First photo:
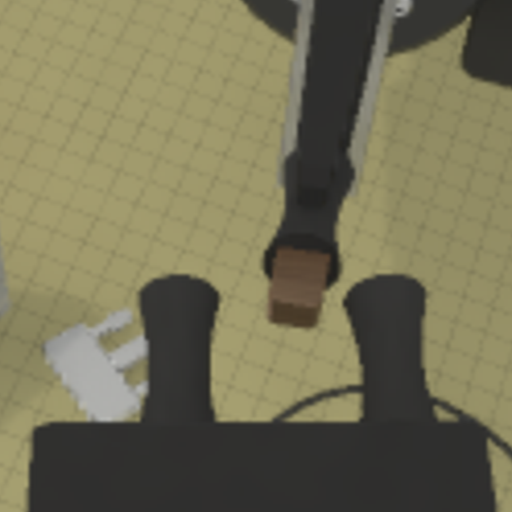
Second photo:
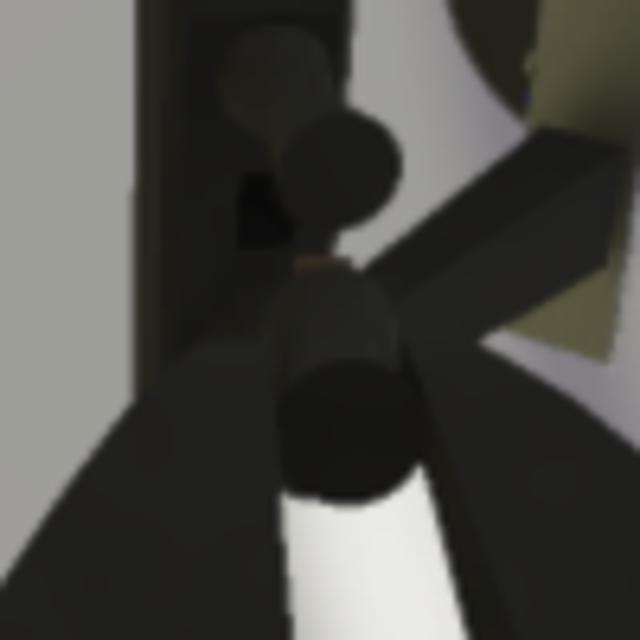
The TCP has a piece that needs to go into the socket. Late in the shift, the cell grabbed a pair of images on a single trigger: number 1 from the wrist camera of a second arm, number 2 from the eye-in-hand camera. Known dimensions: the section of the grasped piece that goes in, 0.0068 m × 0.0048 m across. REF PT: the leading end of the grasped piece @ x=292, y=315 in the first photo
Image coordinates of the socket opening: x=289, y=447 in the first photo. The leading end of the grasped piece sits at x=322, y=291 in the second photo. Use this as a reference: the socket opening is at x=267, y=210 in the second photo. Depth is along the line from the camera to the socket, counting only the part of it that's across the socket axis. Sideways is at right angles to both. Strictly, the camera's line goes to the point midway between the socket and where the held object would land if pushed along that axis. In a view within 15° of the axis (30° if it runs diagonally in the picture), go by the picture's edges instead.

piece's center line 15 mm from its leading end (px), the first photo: x=305, y=242
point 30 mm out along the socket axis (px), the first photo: x=279, y=245
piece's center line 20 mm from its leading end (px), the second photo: x=338, y=373
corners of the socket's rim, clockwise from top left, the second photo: x=239, y=173, x=299, y=170, x=295, y=246, x=235, y=250
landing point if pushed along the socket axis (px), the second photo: x=268, y=198
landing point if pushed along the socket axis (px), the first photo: x=300, y=447
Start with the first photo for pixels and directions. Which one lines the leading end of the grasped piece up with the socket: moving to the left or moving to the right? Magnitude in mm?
1.2 mm left
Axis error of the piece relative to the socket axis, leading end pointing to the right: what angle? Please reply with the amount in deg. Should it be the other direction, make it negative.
-9
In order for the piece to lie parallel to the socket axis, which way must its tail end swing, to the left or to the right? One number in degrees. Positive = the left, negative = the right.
+9
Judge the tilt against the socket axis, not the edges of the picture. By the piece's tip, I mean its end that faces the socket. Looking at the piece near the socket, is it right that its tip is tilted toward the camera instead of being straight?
Yes
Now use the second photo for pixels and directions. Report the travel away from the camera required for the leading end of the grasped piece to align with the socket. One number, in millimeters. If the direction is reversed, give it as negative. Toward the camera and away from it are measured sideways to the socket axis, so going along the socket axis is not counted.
+1.1
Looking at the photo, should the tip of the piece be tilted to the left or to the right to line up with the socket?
To the left.
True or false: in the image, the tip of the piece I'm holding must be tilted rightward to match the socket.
False
